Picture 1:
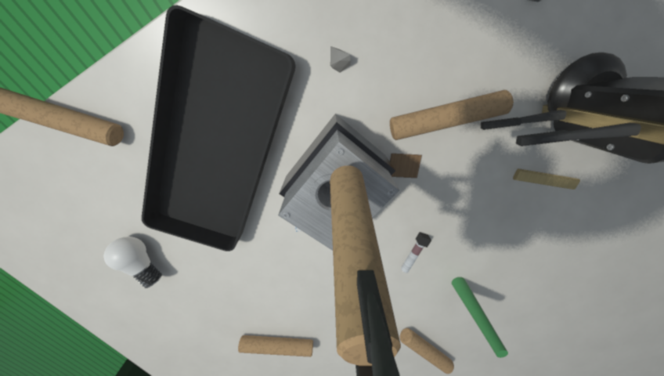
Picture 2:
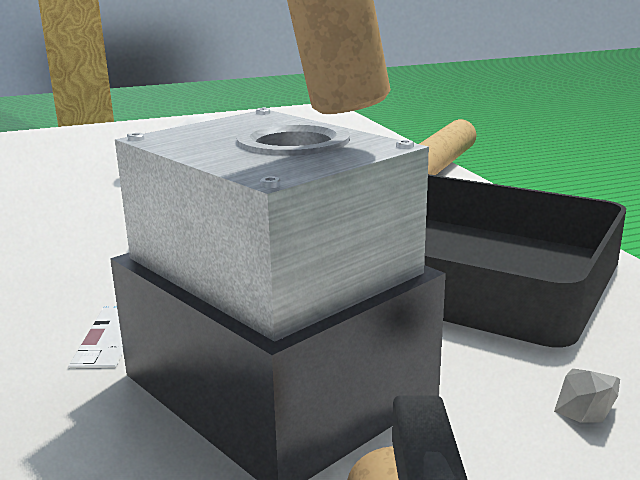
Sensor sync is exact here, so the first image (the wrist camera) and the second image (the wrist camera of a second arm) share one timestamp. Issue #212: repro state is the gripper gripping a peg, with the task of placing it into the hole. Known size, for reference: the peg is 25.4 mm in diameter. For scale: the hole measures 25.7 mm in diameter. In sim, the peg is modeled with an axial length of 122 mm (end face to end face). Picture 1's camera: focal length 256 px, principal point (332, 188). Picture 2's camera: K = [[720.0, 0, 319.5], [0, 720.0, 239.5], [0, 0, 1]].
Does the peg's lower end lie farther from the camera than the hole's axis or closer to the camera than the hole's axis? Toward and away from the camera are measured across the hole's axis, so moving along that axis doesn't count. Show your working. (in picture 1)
Picture 1: leading end at (346, 178), hole at (332, 195)
Picture 2: leading end at (352, 104), hole at (293, 134)
Let g be the gap along the axis, d the offset away from picture 1's camera, and s the offset to the right in picture 1
s ≈ 12.4 mm
In picture 1 it looks -13.0 mm out along the axis: 0.45 g + 0.89 d - 0.06 s = -13.0
In picture 2 it looks 9.0 mm out along the axis: 0.97 g + 0.02 d - 0.24 s = 9.0
Solving: g = 12.8 mm, d = -20.2 mm
Final answer: Closer
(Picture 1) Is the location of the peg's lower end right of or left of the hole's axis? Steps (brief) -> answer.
Leading end at (346, 178), hole at (332, 195)
Gap along the axis ≈ 12.9 mm
Pushed straight in, it lands at (345, 172)
Its miss has a component of 14.8 px right
Scale that way ≈ 1.2 px/mm
Offset = 14.8 / 1.2 = 12.3 mm
Final answer: Right
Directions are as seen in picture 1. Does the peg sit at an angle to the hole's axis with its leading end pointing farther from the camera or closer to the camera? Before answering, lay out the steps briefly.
If it were straight, the peg would be seen about 23° from end-on
It's seen about 35° from end-on
Its back end leans 35 - 23 = 12° farther from the camera, so its leading end points closer to the camera
Final answer: Closer
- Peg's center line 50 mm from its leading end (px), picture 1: (352, 224)
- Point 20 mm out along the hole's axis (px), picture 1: (332, 206)
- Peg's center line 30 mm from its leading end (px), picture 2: (331, 7)
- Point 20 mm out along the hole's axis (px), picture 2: (291, 75)
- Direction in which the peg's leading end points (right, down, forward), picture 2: [0.22, 0.91, 0.36]
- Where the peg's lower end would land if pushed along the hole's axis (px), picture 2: (352, 143)
